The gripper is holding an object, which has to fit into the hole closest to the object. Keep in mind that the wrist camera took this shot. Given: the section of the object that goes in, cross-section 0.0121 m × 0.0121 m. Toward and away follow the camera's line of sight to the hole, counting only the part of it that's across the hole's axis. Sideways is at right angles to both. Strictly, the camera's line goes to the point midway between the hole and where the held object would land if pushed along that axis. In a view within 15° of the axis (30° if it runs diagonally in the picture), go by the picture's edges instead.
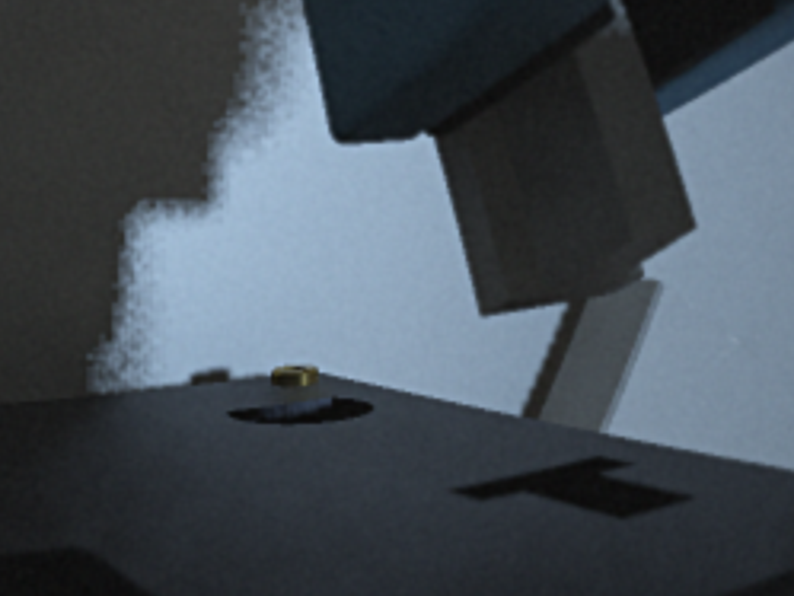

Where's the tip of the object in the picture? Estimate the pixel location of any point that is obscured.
(606, 271)
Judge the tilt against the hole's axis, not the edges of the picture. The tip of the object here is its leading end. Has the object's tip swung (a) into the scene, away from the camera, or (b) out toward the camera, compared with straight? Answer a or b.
b
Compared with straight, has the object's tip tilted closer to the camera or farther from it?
Closer to the camera.
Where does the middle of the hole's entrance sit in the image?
(589, 490)
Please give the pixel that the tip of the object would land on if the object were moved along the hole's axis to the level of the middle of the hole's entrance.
(601, 465)
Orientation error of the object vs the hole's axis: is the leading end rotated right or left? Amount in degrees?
15 degrees right
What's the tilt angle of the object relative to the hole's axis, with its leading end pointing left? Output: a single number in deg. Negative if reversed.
-15
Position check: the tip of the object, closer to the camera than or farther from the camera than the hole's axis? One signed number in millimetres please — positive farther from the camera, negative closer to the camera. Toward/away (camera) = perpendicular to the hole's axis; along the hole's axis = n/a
6.1
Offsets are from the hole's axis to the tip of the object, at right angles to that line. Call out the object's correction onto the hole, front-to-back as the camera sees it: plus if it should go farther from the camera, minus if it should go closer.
-6.1 mm
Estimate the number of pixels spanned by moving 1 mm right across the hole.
16.4
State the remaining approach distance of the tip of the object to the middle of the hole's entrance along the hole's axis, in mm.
11.7 mm
